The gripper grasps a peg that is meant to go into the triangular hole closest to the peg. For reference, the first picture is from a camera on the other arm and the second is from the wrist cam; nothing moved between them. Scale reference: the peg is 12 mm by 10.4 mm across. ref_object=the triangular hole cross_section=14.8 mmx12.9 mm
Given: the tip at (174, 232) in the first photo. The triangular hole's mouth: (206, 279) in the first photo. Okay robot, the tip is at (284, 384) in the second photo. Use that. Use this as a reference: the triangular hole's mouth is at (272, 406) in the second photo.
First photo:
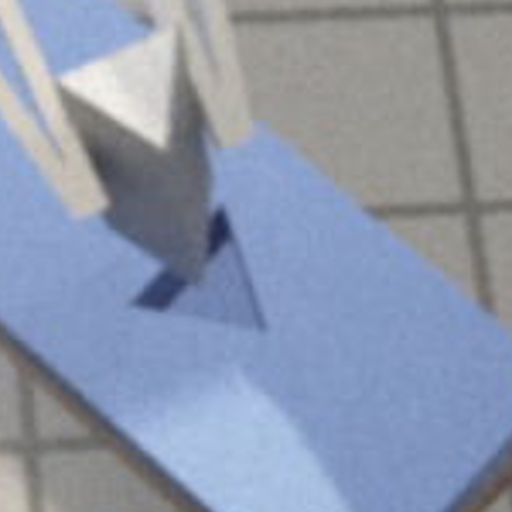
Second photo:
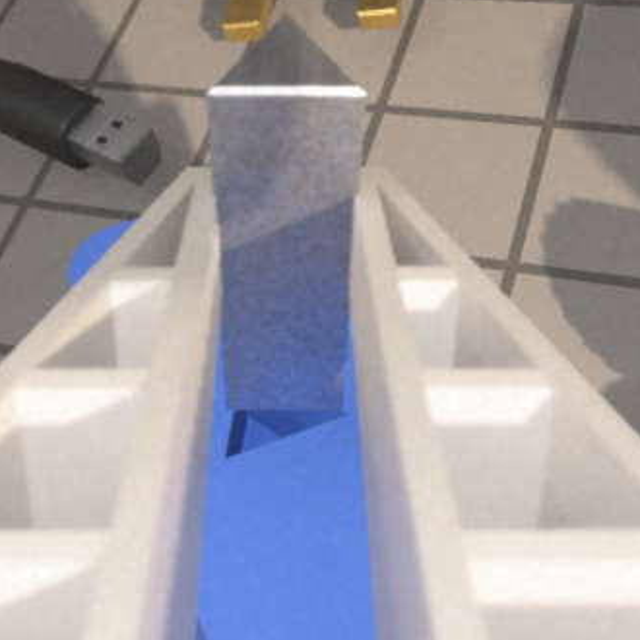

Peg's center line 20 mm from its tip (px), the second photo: (285, 256)
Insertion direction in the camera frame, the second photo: [0.00, 0.67, 0.74]
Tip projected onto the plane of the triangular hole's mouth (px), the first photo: (181, 257)
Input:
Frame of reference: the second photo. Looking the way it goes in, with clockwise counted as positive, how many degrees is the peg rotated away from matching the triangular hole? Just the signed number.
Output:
+23
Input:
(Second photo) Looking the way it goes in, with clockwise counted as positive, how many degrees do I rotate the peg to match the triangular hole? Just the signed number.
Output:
-23
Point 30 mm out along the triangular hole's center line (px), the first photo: (184, 190)
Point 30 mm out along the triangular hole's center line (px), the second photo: (270, 222)
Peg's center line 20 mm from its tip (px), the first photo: (156, 169)
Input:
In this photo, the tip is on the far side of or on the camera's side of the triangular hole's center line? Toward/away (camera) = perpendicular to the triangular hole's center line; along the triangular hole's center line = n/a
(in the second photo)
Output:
Camera's side
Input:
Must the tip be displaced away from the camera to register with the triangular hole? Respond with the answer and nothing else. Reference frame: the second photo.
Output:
Yes
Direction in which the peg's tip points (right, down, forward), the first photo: [0.10, 0.22, 0.97]
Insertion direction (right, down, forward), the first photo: [0.10, 0.22, 0.97]
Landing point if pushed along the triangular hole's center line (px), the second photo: (284, 431)
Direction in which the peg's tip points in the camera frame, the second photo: [-0.01, 0.67, 0.74]
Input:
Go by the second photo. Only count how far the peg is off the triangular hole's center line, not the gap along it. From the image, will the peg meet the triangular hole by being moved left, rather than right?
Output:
Yes
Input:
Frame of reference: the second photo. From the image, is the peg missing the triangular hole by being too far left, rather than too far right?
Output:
No
